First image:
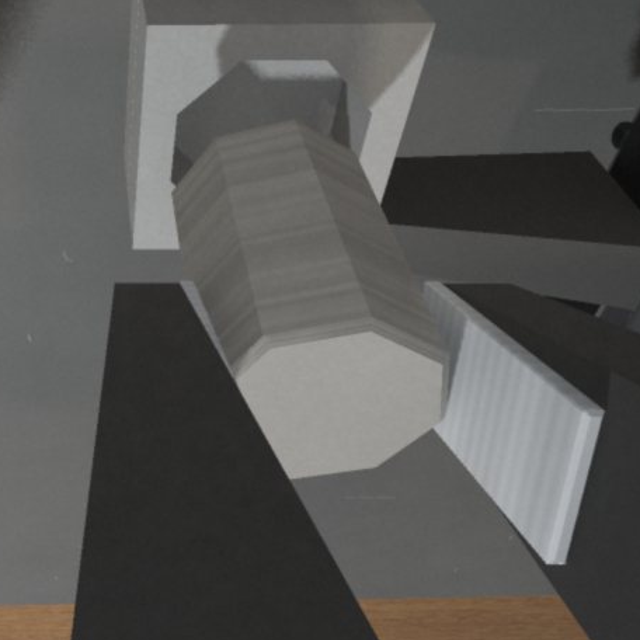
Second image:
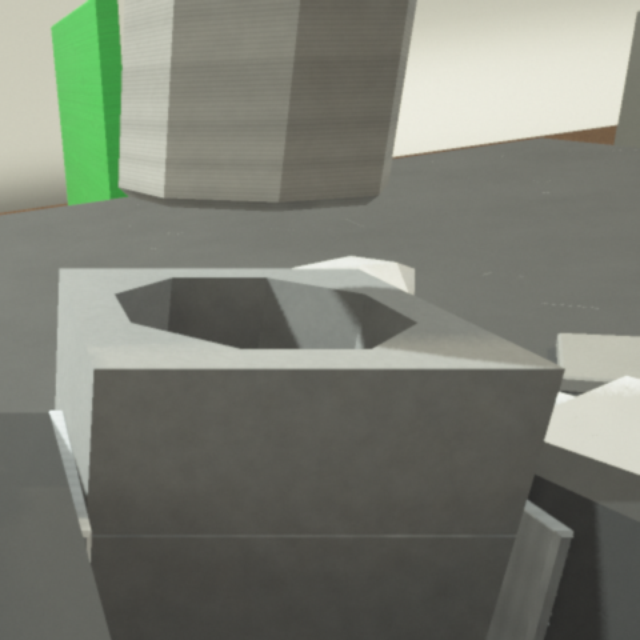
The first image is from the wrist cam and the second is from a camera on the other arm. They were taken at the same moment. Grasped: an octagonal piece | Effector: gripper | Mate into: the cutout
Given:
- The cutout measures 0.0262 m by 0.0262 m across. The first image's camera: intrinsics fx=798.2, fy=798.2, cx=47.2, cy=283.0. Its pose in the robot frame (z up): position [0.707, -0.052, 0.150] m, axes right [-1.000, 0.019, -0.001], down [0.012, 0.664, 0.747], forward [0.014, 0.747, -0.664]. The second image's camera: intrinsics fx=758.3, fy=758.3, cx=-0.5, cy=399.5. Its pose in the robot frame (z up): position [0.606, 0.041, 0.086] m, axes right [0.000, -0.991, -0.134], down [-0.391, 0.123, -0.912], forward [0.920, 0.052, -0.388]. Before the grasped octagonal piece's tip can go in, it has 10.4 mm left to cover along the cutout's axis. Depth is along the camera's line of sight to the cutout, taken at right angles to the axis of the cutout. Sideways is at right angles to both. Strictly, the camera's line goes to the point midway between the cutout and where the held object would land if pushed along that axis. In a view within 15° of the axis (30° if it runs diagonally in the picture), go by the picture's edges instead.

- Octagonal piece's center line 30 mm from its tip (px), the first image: [314, 371]

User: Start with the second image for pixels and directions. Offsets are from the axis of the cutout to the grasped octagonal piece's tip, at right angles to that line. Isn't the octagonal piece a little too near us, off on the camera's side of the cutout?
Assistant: No

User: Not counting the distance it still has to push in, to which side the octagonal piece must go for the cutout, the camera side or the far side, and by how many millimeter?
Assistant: To the camera side, 1.7 mm.
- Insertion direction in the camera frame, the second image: [0.00, 0.93, 0.37]
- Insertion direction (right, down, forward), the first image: [0.02, -0.65, 0.76]
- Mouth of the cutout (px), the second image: [255, 307]
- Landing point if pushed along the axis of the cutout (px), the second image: [237, 301]
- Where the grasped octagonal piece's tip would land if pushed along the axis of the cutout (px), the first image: [250, 155]
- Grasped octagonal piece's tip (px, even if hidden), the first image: [264, 198]
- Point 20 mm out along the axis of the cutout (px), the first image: [298, 235]
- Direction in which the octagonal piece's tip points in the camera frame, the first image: [0.03, -0.67, 0.74]
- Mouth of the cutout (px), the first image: [267, 148]
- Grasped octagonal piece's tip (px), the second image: [249, 194]

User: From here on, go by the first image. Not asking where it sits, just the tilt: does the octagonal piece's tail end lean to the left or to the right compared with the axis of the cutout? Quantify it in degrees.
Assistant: Left, 1 degree

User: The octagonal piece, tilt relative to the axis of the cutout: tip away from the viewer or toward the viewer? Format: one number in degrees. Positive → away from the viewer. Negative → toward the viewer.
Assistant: -1

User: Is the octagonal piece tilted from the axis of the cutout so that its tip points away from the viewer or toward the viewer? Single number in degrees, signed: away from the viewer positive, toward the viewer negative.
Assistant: -1
